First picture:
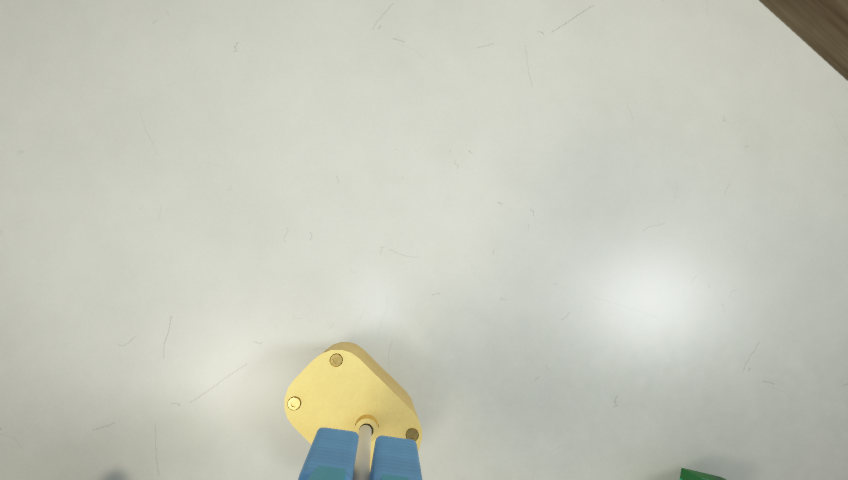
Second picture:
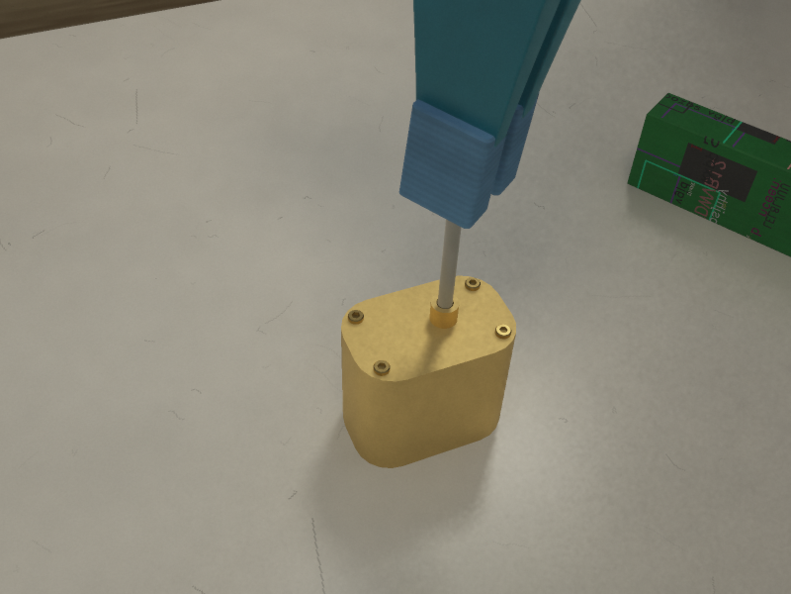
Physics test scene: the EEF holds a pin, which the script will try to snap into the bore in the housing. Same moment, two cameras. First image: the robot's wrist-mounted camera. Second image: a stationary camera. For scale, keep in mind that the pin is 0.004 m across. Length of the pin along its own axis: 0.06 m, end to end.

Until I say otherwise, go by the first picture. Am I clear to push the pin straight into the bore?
Yes. It's lined up and straight, so slide it straight in.
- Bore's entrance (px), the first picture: [366, 431]
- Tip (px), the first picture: [365, 431]
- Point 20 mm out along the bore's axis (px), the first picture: [364, 448]
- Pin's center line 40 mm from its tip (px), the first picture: [361, 472]
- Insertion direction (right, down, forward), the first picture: [-0.10, 0.13, 0.99]
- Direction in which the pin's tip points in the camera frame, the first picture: [-0.10, 0.13, 0.99]
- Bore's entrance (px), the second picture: [445, 302]
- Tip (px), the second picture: [445, 302]
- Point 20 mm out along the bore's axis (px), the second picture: [450, 248]
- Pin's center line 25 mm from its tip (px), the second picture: [452, 233]
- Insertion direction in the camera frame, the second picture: [-0.03, 0.69, 0.72]
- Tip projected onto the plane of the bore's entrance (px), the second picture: [444, 303]
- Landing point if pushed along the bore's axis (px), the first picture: [365, 431]
